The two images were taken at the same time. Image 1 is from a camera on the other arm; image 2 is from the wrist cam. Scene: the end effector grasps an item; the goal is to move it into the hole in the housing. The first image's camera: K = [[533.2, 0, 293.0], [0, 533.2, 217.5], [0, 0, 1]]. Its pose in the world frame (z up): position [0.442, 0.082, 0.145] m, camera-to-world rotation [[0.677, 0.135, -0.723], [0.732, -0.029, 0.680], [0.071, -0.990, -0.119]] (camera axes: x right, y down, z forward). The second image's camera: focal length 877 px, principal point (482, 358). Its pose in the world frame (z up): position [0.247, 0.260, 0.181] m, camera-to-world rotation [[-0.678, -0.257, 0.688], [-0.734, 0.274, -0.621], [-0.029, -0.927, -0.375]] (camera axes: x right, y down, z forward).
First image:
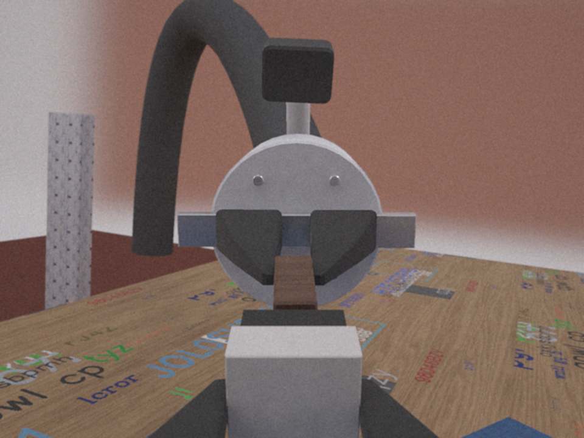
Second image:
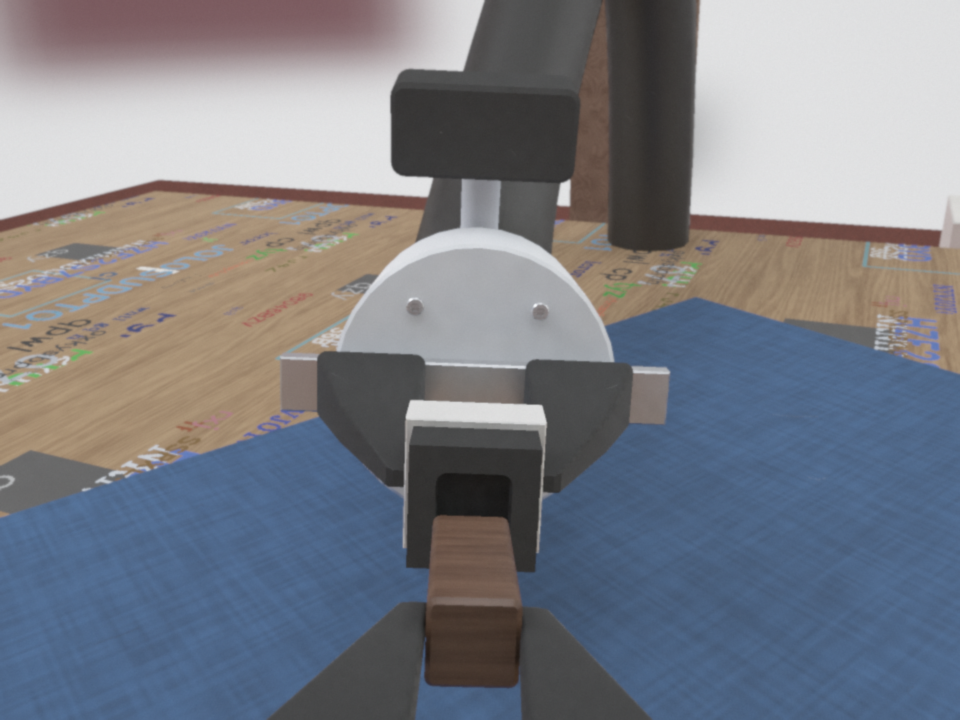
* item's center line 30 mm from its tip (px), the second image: (472, 637)
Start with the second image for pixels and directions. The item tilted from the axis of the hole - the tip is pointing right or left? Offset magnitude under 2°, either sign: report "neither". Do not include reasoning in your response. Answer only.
neither
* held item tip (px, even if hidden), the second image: (469, 550)
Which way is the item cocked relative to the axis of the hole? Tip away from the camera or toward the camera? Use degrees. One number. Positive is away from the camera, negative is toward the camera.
+4
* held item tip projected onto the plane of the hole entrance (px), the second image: (470, 509)
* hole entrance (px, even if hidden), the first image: (293, 354)
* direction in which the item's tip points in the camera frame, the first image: [0.02, 0.34, -0.94]
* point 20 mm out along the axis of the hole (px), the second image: (472, 559)
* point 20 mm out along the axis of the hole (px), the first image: (293, 317)
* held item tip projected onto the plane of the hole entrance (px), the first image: (295, 354)
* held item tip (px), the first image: (295, 321)
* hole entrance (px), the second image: (473, 509)
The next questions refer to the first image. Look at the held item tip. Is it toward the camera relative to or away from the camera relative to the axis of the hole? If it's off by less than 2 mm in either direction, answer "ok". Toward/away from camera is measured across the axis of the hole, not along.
ok
